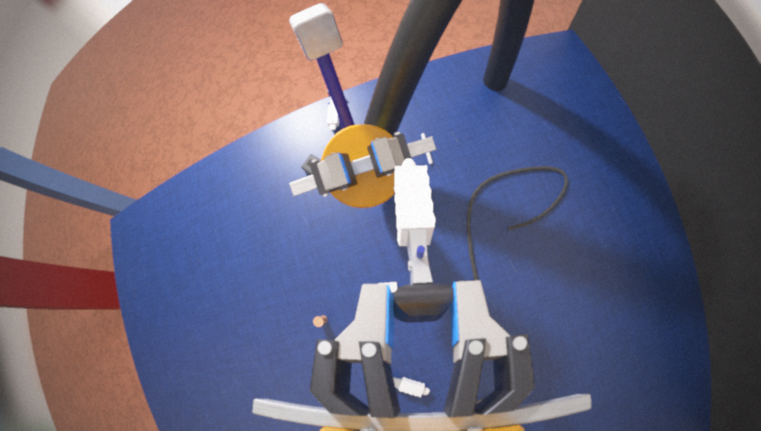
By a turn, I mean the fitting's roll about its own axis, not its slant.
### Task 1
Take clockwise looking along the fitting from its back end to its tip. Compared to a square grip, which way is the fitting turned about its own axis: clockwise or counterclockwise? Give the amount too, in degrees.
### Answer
Clockwise, 6°
